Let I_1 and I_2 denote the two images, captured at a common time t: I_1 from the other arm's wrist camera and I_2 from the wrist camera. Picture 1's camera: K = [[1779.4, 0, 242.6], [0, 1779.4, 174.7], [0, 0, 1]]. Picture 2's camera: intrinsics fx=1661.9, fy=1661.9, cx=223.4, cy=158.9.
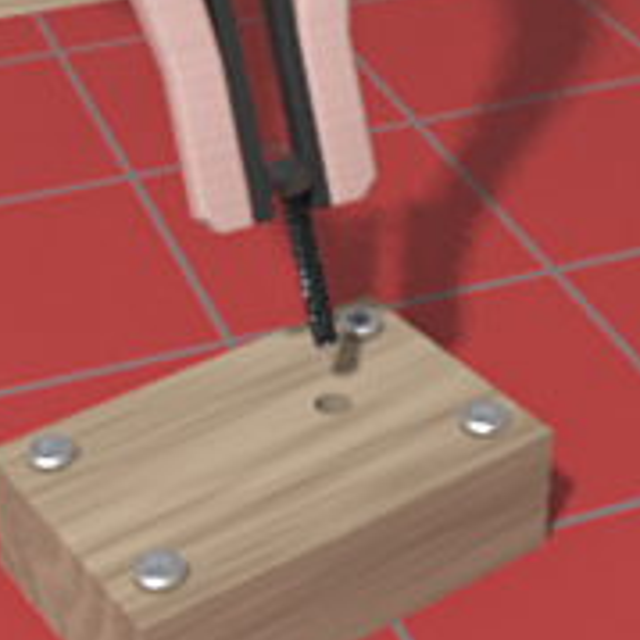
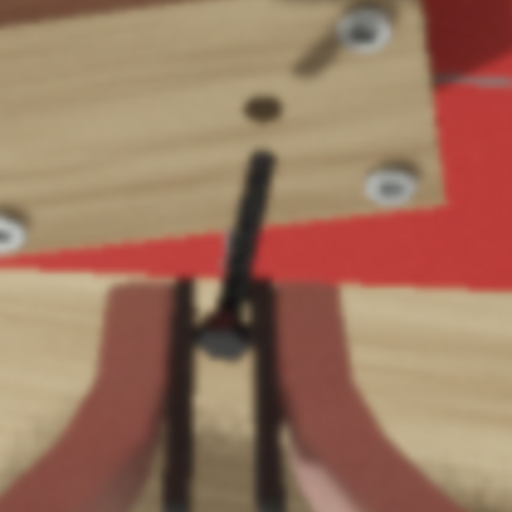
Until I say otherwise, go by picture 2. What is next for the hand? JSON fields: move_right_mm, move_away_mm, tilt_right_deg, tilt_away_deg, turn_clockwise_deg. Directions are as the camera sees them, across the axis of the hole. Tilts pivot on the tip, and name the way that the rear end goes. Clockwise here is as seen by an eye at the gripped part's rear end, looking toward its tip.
{"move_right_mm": 0.1, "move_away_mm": 1.5, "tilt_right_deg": 10, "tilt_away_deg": 3, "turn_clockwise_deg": 0}
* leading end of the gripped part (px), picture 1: (325, 341)
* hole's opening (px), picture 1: (333, 404)
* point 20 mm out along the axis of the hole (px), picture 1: (332, 258)
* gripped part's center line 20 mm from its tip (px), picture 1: (292, 196)
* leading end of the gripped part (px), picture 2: (263, 157)
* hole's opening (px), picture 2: (263, 108)
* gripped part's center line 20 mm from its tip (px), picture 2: (229, 313)
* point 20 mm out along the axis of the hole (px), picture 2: (266, 262)
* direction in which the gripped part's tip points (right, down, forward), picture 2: [0.17, -0.71, 0.69]
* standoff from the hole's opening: 8.0 mm
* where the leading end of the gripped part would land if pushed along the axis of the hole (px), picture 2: (262, 98)
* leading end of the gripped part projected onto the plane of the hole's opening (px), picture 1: (326, 397)
